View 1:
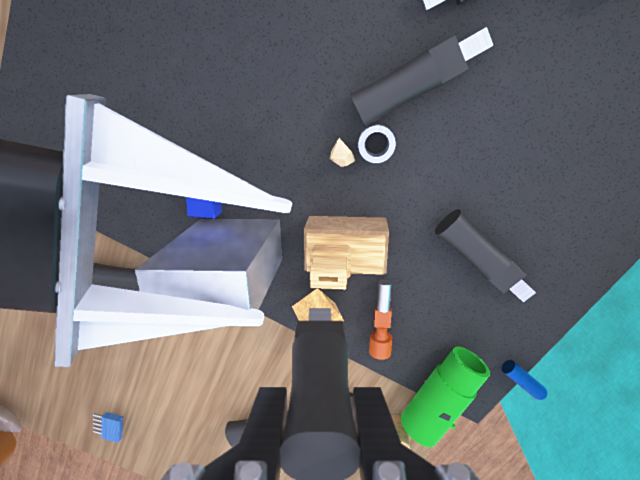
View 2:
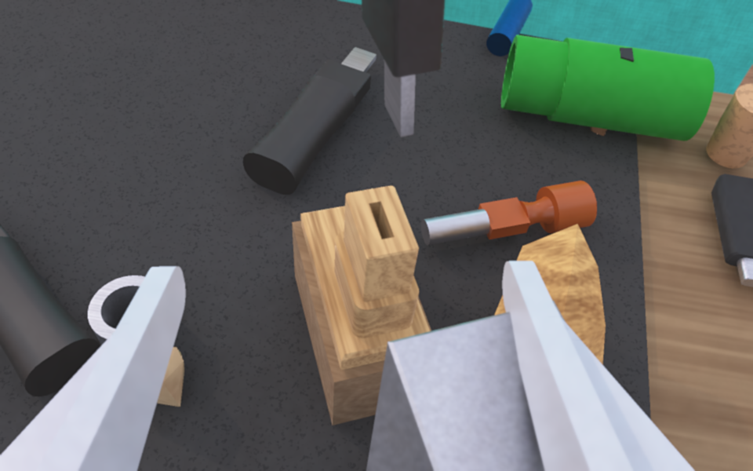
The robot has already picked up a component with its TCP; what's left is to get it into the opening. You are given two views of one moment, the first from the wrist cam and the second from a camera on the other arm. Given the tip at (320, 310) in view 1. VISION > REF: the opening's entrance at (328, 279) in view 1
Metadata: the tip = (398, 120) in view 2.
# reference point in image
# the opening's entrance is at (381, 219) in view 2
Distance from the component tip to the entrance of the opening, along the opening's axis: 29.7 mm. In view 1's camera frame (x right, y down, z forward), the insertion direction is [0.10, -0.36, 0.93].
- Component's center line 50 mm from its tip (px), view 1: (320, 385)
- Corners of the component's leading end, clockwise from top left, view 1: (309, 308), (330, 308), (330, 312), (309, 312)
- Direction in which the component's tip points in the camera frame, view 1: [0.00, -0.30, 0.95]
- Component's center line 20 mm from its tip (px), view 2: (399, 17)
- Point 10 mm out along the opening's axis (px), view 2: (384, 188)
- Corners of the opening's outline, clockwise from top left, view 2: (368, 203), (381, 201), (394, 237), (381, 239)
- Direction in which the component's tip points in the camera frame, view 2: [0.02, 0.67, 0.74]
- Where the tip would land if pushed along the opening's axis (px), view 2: (385, 224)
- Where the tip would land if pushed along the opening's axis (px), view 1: (325, 280)
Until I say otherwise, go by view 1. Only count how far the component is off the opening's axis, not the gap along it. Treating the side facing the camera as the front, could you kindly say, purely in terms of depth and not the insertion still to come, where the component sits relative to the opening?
Behind it
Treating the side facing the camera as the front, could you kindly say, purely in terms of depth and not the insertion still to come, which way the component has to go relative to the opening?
Toward the front
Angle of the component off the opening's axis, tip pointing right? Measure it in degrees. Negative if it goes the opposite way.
-5.0
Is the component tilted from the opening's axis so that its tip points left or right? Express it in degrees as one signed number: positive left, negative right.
5.0
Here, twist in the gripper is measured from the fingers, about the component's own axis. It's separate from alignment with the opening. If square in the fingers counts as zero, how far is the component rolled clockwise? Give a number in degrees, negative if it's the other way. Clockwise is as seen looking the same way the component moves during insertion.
0.0
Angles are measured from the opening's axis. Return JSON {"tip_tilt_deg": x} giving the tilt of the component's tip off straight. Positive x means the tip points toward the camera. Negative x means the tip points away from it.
{"tip_tilt_deg": -4.3}
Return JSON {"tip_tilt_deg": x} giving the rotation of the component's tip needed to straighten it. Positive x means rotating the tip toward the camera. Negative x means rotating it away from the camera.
{"tip_tilt_deg": 4.3}
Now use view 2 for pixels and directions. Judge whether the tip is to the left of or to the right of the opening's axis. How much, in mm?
Right, 1.0 mm
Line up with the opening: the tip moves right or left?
Left
